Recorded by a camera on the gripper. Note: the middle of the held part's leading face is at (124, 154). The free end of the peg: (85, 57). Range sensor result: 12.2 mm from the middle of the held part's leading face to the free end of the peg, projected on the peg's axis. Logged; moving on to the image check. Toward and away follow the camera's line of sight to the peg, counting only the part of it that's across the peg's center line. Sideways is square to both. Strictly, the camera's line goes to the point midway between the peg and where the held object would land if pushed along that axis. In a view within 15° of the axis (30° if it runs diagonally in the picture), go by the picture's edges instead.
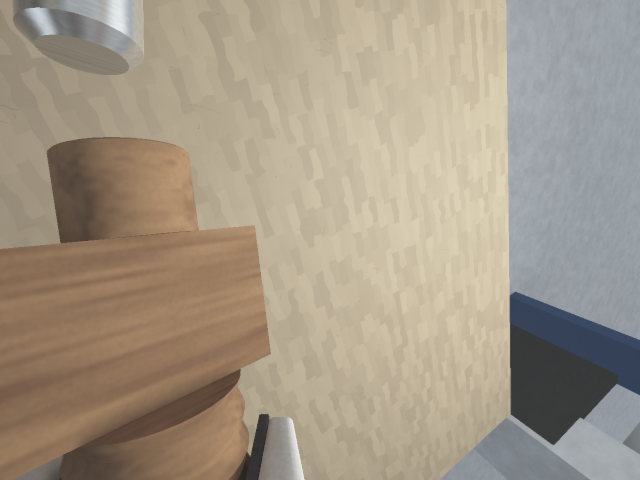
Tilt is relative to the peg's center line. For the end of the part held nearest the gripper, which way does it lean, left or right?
right
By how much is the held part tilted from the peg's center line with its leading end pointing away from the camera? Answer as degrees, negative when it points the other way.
4
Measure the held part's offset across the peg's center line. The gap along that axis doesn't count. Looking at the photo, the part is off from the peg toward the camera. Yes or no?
No
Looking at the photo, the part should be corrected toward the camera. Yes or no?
Yes
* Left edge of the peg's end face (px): (35, 45)
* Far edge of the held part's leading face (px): (123, 167)
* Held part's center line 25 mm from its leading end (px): (144, 297)
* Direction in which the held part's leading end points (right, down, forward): [-0.12, -0.99, -0.05]
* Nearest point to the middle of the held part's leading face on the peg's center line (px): (87, 142)
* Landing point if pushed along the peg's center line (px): (123, 82)
